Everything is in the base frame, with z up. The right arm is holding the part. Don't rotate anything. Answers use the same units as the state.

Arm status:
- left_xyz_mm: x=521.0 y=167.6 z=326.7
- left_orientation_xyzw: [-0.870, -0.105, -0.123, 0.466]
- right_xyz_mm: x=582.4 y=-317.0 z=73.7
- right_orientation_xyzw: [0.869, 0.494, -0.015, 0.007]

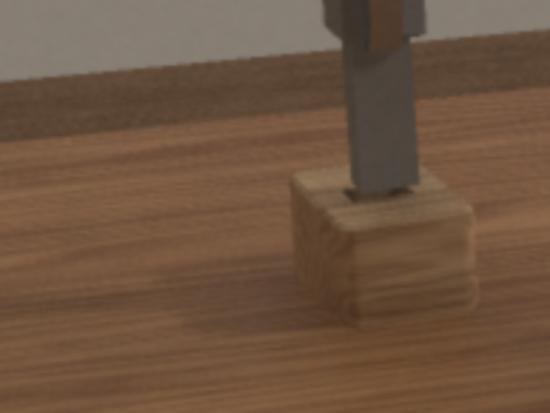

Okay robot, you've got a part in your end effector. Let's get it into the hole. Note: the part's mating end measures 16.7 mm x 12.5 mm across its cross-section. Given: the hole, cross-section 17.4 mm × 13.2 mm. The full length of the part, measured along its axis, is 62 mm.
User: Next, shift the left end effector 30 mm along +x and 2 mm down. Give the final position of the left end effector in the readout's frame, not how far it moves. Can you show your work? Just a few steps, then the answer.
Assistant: Now at x=521.0 y=167.6 z=326.7
Move by x=30.0 y=0.0 z=-2.0
x: 521.0 + 30.0 = 551.0
y: 167.6 + 0.0 = 167.6
z: 326.7 - 2.0 = 324.7
So: x=551.0 y=167.6 z=324.7
